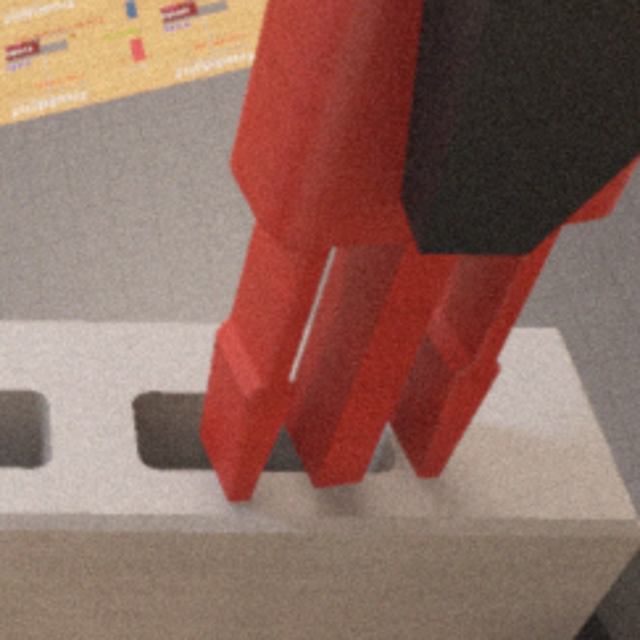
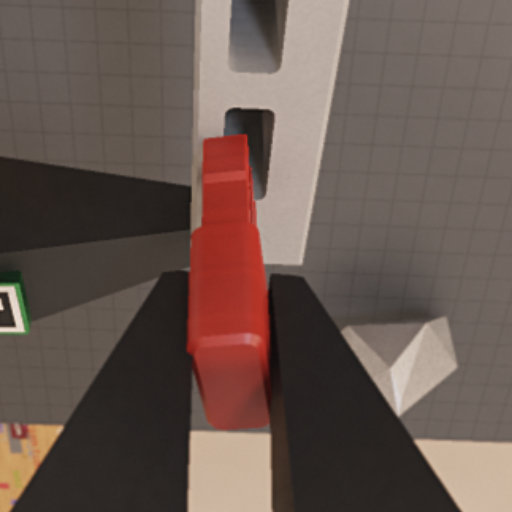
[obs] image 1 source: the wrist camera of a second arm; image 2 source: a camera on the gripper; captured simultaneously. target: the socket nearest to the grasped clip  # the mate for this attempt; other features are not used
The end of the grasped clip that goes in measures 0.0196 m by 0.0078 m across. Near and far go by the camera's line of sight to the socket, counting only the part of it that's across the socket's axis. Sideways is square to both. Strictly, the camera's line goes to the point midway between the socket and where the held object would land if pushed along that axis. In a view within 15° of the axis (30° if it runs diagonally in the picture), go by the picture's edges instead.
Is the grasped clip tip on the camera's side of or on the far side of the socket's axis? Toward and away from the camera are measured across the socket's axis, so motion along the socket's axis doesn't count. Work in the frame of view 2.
Far side
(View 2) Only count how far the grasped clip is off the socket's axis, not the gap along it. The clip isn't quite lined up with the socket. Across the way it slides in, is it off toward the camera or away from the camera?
away
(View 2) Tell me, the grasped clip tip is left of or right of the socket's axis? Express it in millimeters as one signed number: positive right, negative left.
-2.9
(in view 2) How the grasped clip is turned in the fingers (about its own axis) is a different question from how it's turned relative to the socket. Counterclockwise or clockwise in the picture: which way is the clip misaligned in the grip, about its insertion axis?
counterclockwise
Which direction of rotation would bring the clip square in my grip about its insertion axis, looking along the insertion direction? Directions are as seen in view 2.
Clockwise
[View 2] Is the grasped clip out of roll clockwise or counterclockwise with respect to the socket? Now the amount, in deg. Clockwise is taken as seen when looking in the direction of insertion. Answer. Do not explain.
Counterclockwise, 10°
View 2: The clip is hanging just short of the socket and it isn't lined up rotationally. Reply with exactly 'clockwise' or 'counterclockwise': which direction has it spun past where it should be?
counterclockwise
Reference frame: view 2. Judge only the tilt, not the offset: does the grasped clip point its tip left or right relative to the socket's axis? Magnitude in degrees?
0°
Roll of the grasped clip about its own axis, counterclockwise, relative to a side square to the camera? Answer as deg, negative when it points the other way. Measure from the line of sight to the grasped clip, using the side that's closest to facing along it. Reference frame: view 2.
7
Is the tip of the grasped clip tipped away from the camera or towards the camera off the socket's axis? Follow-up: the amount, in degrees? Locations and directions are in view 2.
Towards, 1°
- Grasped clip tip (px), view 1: (318, 453)
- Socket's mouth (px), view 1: (261, 431)
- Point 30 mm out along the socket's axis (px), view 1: (362, 100)
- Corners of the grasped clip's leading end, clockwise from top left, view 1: (198, 431), (403, 407), (441, 476), (227, 503)
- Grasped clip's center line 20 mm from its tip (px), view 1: (394, 252)
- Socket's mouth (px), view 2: (246, 156)
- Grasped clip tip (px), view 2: (230, 174)
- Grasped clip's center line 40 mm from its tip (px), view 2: (233, 344)
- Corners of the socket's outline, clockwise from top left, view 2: (225, 107), (276, 109), (265, 200), (219, 198)
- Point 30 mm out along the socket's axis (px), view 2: (250, 275)
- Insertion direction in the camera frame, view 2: [0.00, -0.76, 0.64]
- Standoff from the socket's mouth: 0.2 mm
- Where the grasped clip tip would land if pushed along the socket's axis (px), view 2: (230, 173)
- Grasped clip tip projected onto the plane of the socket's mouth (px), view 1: (317, 455)
